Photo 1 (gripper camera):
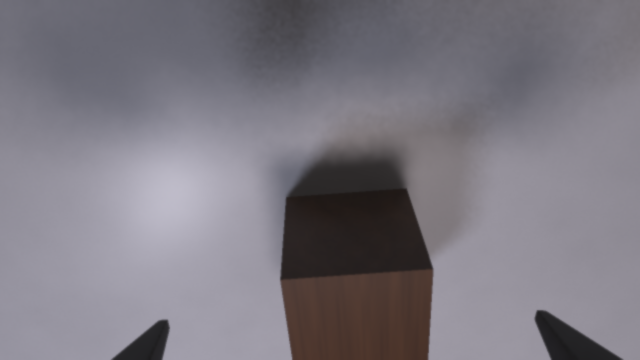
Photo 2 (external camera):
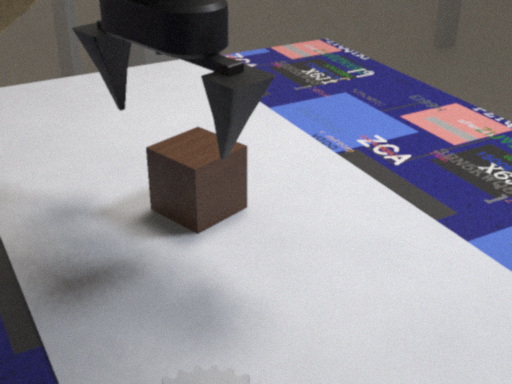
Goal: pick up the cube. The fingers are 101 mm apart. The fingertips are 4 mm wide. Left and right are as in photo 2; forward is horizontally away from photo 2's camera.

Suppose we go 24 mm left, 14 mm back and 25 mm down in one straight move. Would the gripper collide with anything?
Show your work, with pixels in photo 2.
Path of the gripper's tip: (169, 132) to (130, 177)
Height above the table: 67 mm to 42 mm
Nothing is in the way.
Answer: No.
